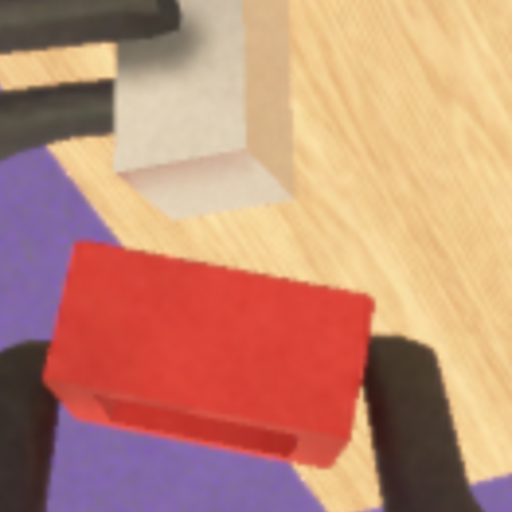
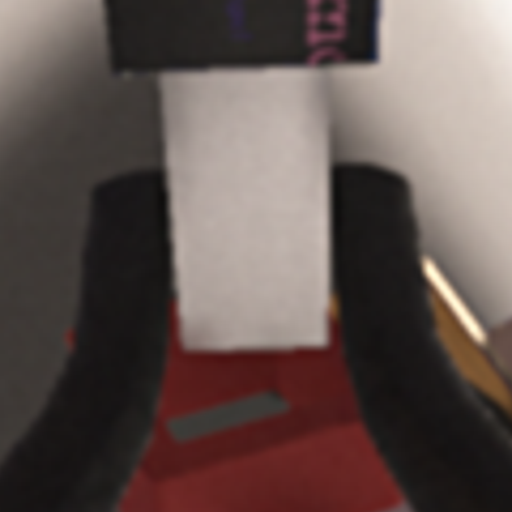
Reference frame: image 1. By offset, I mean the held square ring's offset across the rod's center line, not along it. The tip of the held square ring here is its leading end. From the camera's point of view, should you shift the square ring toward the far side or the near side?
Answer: The near side

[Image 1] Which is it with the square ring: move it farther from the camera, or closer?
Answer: Move it closer to the camera, 1.8 mm.

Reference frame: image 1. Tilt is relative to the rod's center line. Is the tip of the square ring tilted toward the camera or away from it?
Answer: toward

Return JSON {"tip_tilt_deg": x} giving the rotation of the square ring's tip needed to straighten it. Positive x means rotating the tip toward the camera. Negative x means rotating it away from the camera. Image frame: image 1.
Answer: {"tip_tilt_deg": -6}

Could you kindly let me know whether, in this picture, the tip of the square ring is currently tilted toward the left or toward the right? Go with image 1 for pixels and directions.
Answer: The tip is tilted toward the right.

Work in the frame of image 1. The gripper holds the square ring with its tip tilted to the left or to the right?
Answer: The tip is tilted to the right.

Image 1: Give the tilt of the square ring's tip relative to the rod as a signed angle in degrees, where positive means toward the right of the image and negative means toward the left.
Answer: +12°

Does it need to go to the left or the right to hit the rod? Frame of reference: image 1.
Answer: left

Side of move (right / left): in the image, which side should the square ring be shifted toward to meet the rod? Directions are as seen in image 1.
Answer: Left
